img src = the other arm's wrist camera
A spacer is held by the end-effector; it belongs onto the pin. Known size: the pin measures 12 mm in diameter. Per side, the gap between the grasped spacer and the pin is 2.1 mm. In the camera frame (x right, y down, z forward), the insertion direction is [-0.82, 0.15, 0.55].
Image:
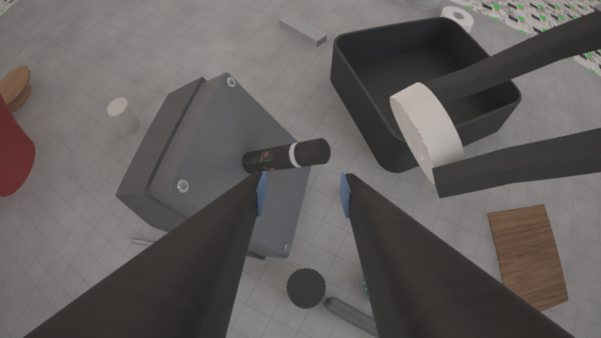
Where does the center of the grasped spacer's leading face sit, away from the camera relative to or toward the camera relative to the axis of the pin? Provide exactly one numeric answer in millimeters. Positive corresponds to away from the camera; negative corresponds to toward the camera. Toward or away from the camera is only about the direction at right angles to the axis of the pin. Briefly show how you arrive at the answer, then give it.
Leading end at (413, 141), pin at (324, 150)
Gap along the axis ≈ 40.8 mm
Pushed straight on, it lands at (328, 155)
Its miss has a component of 2.8 px away from the camera
Scale that way ≈ 1.15 px/mm
Offset = 2.8 / 1.15 = 2.4 mm
Answer: 2.4

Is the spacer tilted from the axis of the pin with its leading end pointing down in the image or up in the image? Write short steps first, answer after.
Leading end at (413, 141)
10 mm back along its center line: (434, 130)
If it were straight, that would be at (437, 138)
The difference has a component of 8.0 px up in the image
At about 2.51 px/mm, that's 8.0 / 2.51 = 3.2 mm
Its tail end leans asin(3.2 / 10) = 19° that way, so its leading end points down in the image
Answer: down

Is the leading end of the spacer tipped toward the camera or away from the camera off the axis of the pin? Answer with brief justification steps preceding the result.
If it were straight, the spacer would be seen about 74° from end-on
It's seen about 98° from end-on
Its tail end leans 98 - 74 = 24° away from the camera, so its leading end points toward the camera
Answer: toward

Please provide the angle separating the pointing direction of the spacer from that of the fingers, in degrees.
19°

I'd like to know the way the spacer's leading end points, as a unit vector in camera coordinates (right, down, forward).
[-0.88, 0.47, 0.12]

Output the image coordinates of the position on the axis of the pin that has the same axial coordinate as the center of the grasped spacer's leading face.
(410, 136)
